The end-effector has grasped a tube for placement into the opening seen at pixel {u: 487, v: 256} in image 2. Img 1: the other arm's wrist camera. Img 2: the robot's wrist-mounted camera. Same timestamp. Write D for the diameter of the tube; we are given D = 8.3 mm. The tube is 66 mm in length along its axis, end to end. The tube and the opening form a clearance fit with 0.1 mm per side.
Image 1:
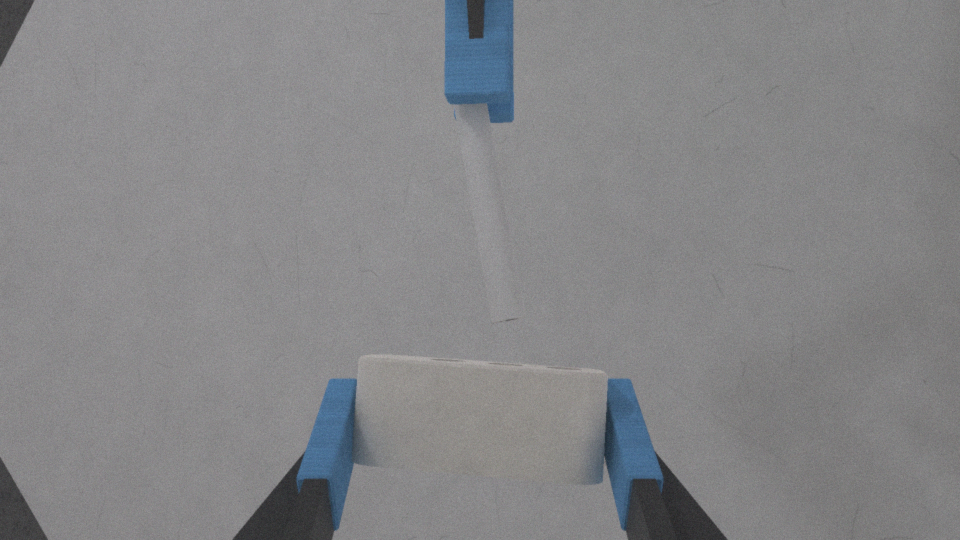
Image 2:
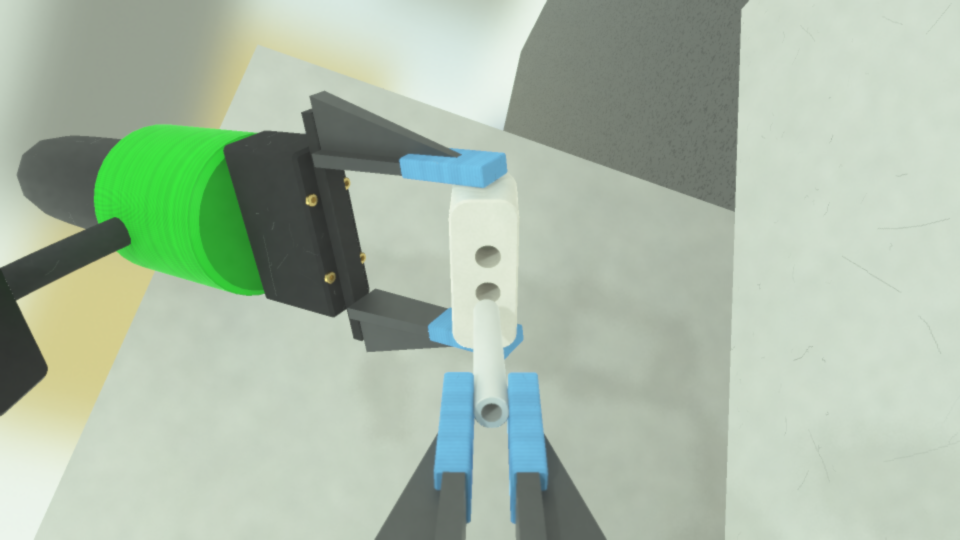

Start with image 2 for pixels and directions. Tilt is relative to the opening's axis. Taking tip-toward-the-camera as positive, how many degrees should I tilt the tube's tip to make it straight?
14 degrees

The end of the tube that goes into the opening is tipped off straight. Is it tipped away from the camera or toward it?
away

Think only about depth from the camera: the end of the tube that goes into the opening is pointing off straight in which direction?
Away from the camera

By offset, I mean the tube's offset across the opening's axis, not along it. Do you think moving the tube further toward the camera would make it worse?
No
